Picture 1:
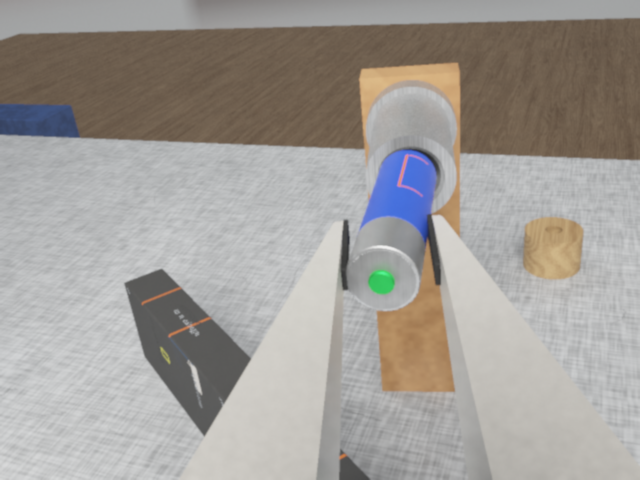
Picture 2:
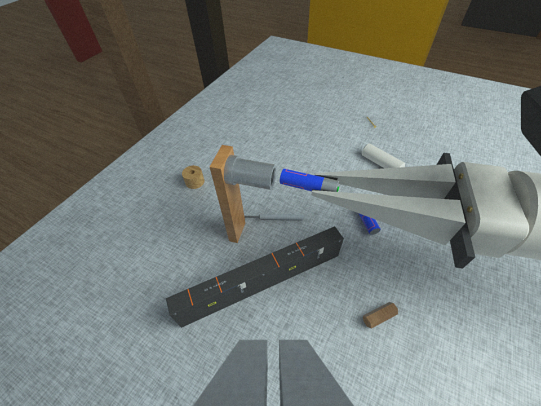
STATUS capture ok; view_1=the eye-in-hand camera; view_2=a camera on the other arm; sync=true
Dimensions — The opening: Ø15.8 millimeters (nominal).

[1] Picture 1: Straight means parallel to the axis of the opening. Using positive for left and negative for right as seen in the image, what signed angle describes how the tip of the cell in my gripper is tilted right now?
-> -5.2°

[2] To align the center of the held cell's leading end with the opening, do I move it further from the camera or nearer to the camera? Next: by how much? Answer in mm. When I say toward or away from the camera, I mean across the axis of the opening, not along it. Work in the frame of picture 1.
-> 4 mm further

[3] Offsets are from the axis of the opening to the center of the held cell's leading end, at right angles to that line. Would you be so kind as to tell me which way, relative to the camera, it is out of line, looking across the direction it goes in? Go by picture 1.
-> Toward the camera

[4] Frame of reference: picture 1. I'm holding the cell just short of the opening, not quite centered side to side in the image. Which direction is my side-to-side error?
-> Leftward.

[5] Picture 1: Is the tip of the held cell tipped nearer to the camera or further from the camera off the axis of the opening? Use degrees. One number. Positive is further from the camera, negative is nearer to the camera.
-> 0.9
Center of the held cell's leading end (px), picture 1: [407, 176]
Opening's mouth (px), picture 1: [410, 178]
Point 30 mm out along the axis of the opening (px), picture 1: [410, 232]
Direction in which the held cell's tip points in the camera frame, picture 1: [0.21, -0.47, 0.86]
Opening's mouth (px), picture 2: [273, 177]
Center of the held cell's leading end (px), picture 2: [281, 176]
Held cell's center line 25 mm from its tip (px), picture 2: [308, 182]
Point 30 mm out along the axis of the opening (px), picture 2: [305, 183]
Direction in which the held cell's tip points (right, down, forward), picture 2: [-0.94, -0.24, 0.26]
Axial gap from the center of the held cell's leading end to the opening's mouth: 8 mm
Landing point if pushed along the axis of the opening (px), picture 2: [272, 174]
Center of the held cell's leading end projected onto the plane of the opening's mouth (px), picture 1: [407, 163]
